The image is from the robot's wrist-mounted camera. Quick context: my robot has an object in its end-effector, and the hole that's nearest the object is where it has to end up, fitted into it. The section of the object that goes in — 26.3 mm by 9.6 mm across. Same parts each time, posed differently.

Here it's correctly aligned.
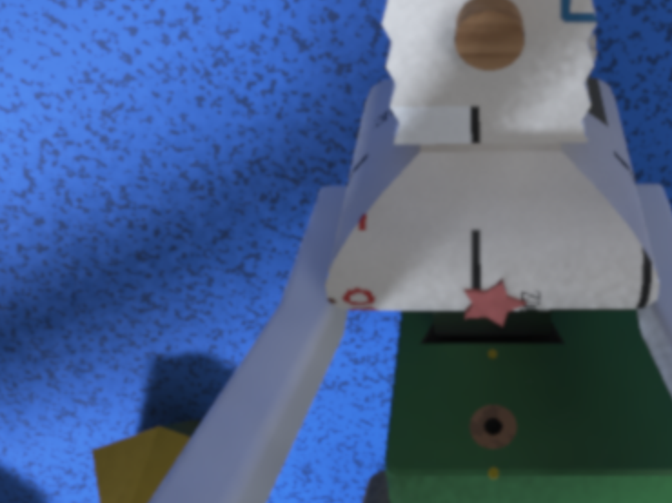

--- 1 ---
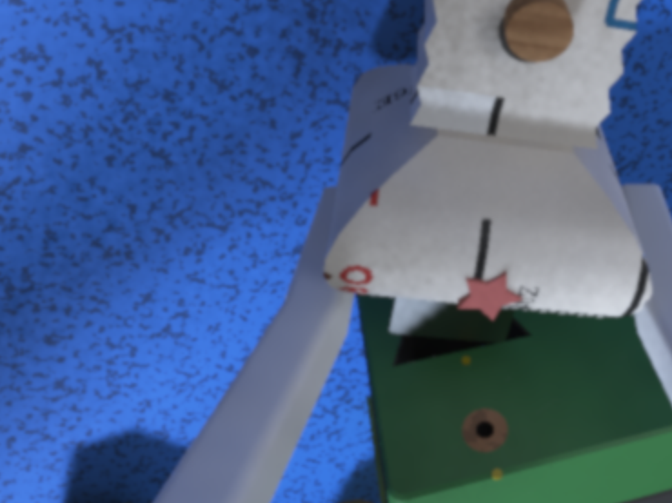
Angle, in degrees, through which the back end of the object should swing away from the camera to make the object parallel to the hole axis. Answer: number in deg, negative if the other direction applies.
-2
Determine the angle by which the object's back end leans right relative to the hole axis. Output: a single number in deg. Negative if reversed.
12
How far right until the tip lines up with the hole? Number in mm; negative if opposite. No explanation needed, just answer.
2.3
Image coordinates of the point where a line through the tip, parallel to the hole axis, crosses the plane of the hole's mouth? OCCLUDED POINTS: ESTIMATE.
(447, 335)

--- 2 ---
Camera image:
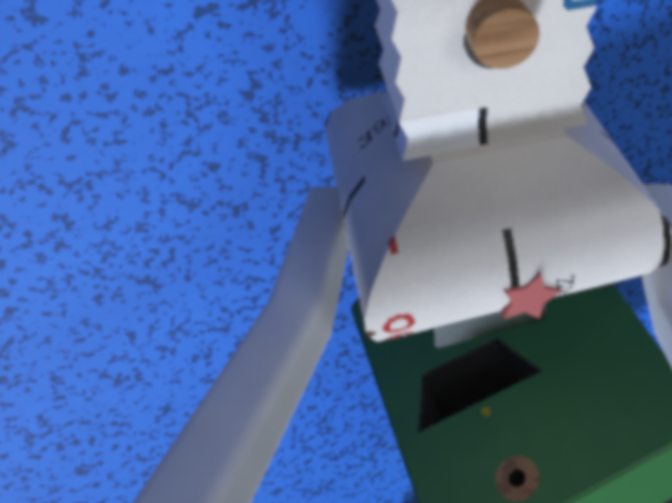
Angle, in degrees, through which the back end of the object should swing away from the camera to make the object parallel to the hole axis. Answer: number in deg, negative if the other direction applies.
-2
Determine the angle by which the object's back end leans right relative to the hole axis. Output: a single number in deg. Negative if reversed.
9
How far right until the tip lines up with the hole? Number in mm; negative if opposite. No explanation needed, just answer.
-7.4
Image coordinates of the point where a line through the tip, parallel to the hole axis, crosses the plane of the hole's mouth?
(497, 363)

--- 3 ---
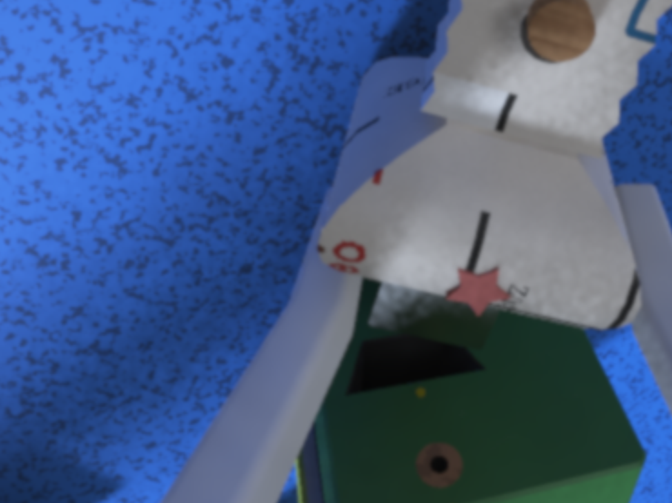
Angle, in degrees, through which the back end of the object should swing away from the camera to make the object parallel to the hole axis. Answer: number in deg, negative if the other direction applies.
-3
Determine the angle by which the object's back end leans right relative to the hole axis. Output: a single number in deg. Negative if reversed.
11
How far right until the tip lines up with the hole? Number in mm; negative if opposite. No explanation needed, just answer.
-2.6
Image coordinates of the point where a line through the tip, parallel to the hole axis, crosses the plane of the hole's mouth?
(422, 352)

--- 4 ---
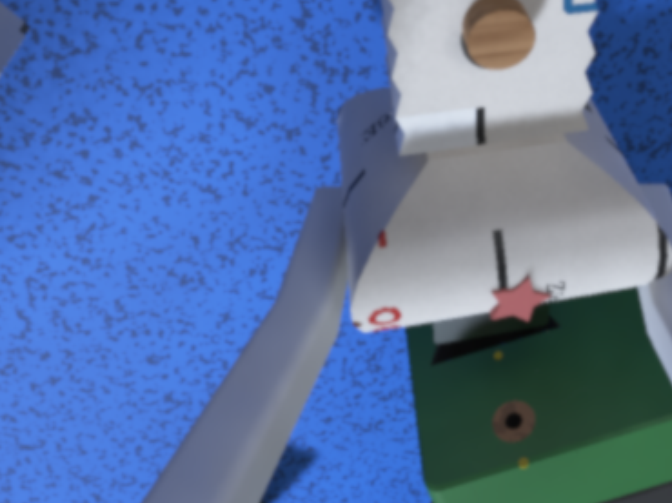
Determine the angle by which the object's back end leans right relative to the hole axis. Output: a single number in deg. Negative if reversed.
11
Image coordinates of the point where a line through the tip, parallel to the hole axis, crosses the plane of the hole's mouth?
(496, 345)

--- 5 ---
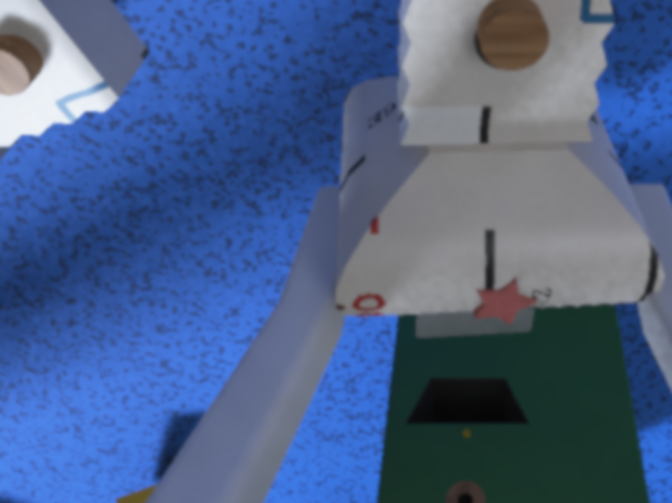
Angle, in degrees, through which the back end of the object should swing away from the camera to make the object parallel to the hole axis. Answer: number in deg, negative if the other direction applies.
0
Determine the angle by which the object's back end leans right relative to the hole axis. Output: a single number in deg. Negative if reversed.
5
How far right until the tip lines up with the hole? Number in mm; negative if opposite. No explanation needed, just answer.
-1.7
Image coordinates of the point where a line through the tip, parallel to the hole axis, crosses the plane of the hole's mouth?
(474, 425)

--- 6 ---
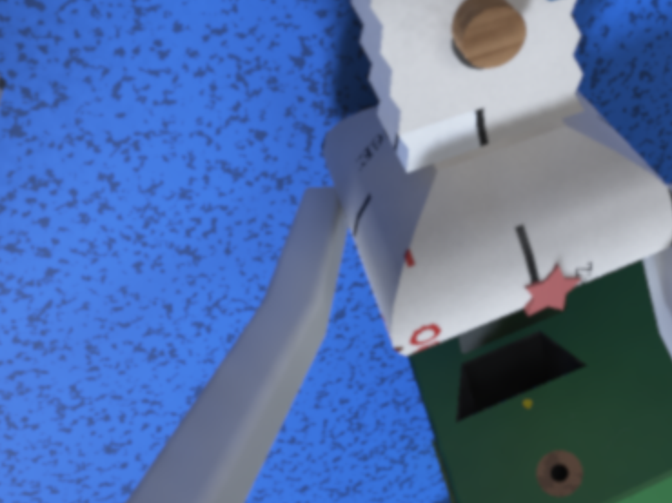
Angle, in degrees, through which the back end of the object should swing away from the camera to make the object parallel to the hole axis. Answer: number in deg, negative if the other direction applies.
0
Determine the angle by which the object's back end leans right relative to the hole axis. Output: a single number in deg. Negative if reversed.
3
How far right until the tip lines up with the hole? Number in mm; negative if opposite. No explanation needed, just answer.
-1.7
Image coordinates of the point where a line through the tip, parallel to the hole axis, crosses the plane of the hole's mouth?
(514, 347)

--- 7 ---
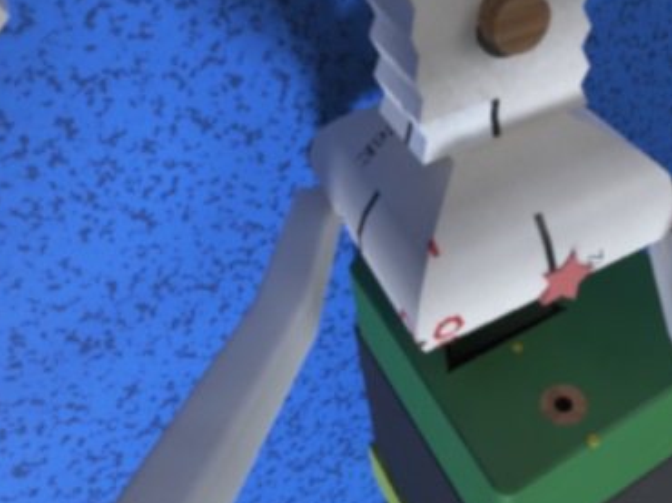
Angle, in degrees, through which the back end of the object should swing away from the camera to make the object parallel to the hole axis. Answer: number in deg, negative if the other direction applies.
1
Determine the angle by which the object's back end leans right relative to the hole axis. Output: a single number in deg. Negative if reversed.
1
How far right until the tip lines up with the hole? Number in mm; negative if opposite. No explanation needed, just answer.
0.4
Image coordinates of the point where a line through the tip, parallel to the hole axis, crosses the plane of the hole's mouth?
(492, 322)
